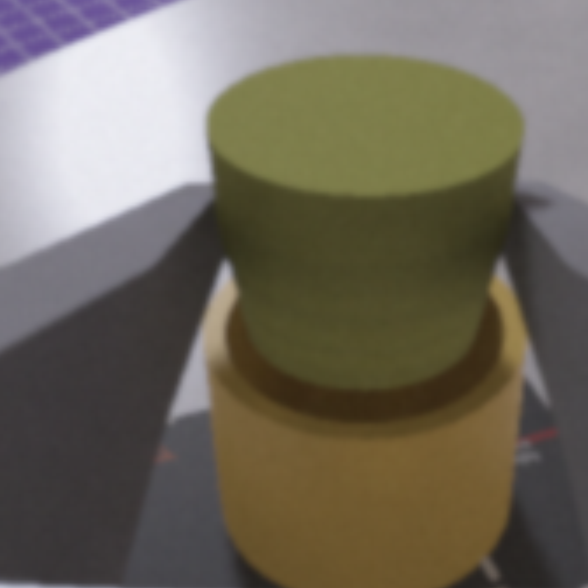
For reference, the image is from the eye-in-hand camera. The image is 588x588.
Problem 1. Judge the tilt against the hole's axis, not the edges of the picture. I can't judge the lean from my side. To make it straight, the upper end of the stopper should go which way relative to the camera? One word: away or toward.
toward
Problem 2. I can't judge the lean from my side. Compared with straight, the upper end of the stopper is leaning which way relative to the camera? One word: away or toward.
away
